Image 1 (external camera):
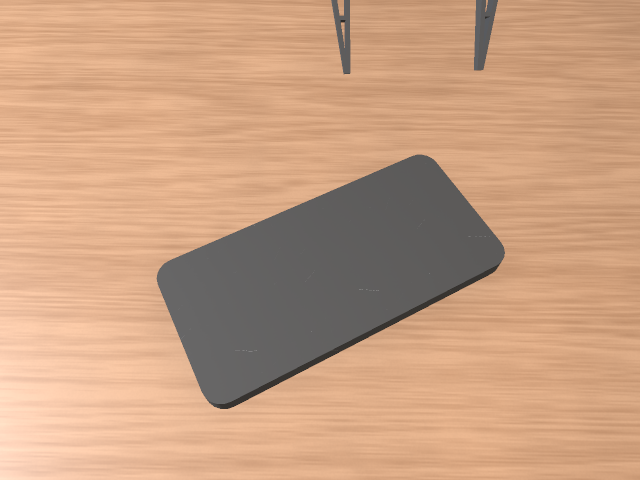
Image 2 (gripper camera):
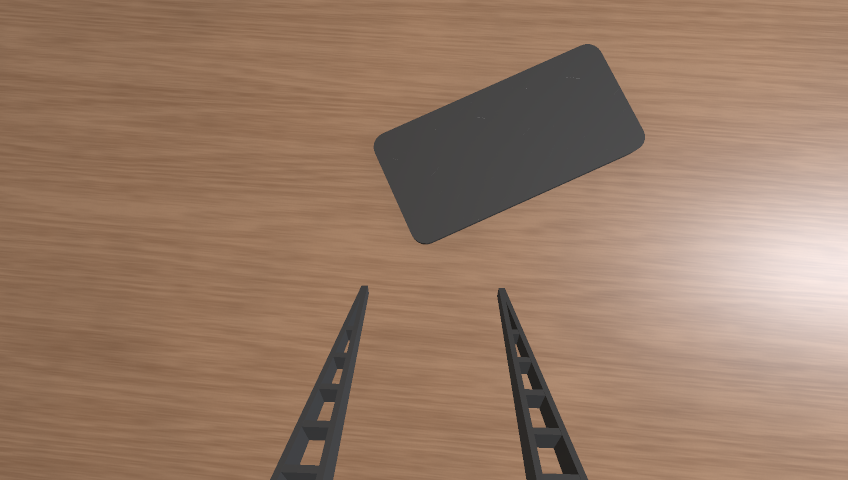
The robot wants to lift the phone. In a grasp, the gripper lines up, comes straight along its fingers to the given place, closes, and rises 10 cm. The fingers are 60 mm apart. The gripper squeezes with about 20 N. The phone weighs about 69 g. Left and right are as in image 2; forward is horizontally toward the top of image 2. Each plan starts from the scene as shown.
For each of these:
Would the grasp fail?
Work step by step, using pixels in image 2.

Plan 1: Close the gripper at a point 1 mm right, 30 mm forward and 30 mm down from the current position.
Open fingertips: (380, 232) and (487, 233)
Their height above the table: 9 mm
Way in: clear.
The fingers overlap it by 2 mm from their tips.
They meet a corner or a slope.
That's too steep for friction to hold.
Answer: Yes.

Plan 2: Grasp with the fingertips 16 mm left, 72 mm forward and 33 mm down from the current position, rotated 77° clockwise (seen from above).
Open fingertips: (395, 113) and (416, 211)
Their height above the table: 7 mm
Way in: a finger hits the phone at (408, 216).
Answer: Yes.
